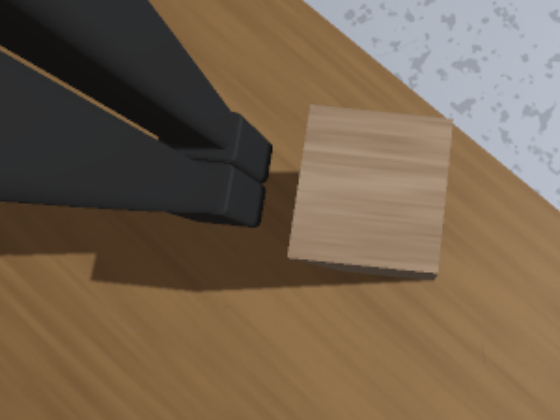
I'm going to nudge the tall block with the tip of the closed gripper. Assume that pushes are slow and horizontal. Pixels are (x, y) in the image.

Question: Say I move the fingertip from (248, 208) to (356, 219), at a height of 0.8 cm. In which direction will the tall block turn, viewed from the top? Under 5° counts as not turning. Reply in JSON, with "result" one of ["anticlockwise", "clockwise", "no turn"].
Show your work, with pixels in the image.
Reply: In the image, it goes mostly right.
The center of mass is at (384, 210). Projected to the push's height, it's at (391, 223).
The push's line passes through the center of mass.
Pushing right, through the center of mass, slides it with almost no turn.
Answer: {"result": "no turn"}
